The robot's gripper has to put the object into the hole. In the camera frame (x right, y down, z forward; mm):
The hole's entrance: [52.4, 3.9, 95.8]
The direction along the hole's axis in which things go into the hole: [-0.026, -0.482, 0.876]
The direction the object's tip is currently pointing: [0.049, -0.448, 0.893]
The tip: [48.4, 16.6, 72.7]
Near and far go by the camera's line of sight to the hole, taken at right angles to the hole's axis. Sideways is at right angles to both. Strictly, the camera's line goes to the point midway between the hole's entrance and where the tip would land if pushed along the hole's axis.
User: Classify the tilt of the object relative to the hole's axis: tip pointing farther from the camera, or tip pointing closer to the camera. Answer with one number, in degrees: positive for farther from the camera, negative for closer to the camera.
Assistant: 5
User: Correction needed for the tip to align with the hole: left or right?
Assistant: right
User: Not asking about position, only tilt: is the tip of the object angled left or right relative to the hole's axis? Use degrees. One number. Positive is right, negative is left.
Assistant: 1
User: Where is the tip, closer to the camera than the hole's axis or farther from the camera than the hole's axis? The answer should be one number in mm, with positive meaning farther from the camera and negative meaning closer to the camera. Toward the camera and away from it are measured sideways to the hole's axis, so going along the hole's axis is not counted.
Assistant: -3.4
